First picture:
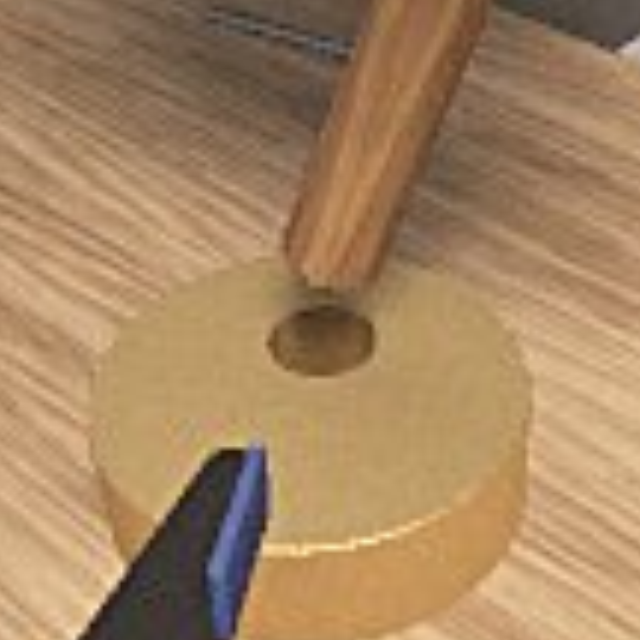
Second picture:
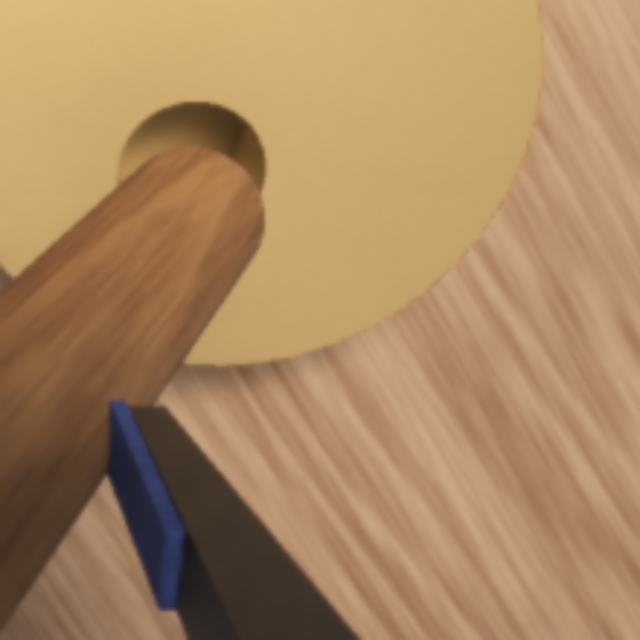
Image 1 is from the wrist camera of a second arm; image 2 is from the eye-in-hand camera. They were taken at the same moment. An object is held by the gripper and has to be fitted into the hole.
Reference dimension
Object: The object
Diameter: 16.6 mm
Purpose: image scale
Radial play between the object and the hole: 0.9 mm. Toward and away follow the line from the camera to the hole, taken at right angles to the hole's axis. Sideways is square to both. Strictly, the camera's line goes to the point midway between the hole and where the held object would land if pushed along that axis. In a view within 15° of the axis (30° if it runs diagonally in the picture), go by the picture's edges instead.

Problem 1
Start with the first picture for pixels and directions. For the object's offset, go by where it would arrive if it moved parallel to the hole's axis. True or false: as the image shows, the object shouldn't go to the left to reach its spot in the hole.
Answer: False
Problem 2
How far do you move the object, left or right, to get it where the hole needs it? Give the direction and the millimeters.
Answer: 1.8 mm left
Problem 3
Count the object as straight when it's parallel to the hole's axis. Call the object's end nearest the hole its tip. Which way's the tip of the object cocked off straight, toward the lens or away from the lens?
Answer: Toward
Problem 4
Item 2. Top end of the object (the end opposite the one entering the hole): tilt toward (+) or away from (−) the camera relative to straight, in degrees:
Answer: -2°
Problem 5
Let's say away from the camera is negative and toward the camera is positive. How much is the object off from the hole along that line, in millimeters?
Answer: -1.1 mm
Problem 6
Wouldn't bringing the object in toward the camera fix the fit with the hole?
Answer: Yes
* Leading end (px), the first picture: (327, 263)
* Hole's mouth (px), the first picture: (322, 340)
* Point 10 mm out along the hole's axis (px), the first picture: (318, 292)
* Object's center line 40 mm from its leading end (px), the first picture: (414, 44)
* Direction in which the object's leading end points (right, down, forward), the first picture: [-0.37, 0.78, 0.50]
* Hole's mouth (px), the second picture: (191, 173)
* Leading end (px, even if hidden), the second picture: (193, 215)
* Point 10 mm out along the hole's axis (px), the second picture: (204, 196)
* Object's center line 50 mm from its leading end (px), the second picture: (58, 368)
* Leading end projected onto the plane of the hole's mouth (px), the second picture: (174, 179)
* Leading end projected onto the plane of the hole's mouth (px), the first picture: (333, 335)
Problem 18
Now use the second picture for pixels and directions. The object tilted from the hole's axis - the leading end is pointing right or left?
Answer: Right
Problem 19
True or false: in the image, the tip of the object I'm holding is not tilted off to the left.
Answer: True
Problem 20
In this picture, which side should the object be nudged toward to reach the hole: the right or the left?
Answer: It should be nudged toward the right.
